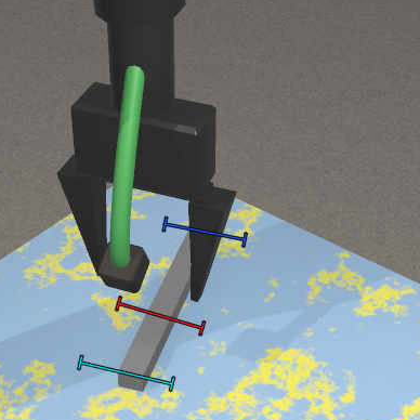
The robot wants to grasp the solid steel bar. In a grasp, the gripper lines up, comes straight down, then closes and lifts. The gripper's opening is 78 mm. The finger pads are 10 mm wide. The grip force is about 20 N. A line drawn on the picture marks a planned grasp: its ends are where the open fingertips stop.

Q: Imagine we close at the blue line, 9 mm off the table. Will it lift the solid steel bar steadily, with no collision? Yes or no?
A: No
